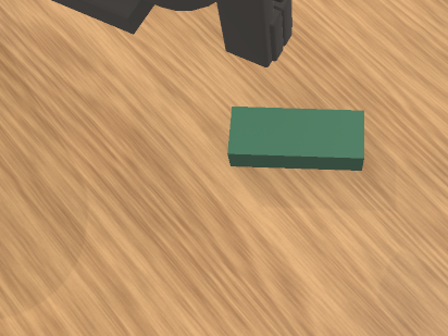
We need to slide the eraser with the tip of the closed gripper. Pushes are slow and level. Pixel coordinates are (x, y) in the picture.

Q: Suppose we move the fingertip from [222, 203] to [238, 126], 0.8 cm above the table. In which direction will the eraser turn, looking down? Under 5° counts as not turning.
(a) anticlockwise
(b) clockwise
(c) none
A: b
